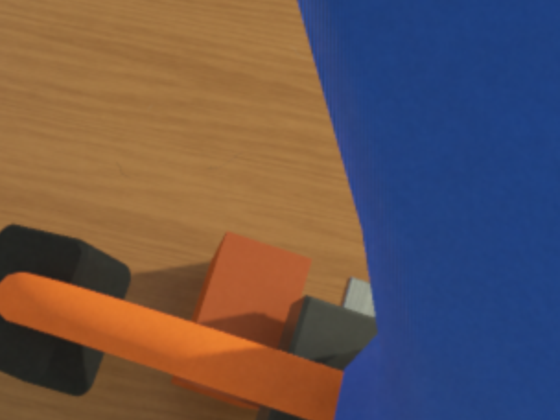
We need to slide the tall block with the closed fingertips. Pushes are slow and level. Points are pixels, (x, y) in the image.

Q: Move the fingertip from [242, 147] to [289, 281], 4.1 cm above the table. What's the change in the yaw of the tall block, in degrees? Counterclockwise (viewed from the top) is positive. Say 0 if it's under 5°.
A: -16
